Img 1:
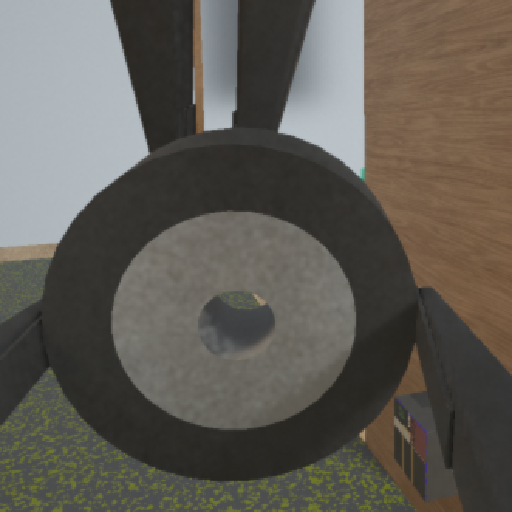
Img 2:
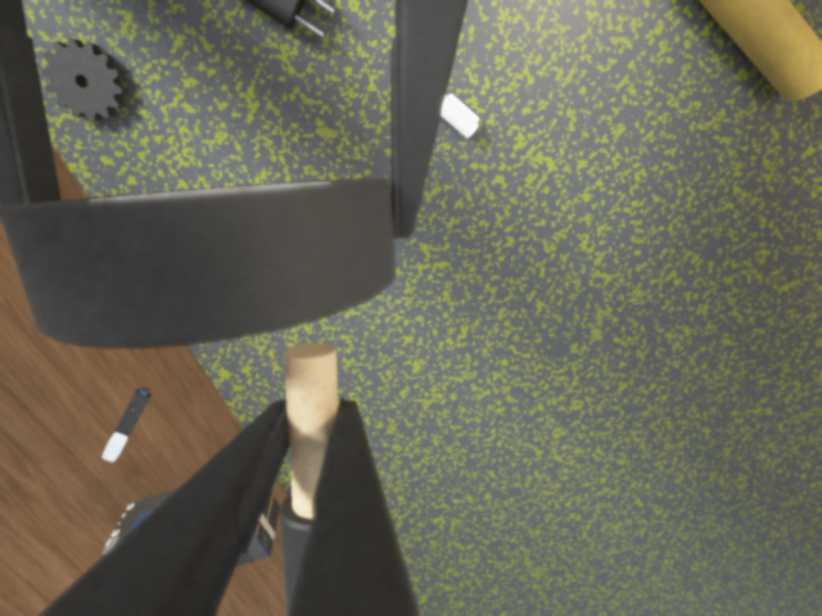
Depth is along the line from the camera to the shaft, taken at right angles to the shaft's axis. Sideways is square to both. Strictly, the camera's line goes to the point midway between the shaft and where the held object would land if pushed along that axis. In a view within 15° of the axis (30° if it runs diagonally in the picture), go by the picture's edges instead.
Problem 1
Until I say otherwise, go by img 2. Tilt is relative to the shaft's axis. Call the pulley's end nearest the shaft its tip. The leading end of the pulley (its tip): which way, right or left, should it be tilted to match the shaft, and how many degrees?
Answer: Left, 5°
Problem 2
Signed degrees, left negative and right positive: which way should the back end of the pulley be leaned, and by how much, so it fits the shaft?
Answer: +5°
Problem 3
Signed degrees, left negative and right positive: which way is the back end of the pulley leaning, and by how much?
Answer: -5°
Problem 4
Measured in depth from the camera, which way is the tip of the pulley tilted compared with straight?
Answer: Away from the camera
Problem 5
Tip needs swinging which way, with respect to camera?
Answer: Toward the camera.
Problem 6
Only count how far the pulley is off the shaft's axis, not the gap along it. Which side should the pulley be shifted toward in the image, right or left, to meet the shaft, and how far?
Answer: Right, 11.1 mm
